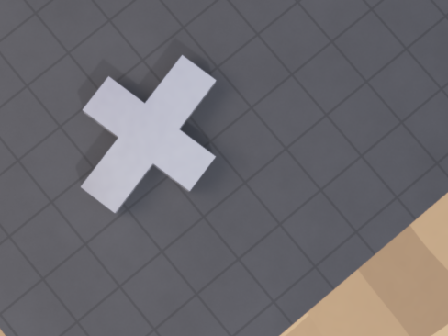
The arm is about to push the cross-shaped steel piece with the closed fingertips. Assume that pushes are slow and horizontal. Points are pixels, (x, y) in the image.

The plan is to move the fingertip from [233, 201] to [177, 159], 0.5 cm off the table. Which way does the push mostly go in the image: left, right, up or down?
left

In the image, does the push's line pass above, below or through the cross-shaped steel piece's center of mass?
Through it

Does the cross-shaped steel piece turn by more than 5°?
No
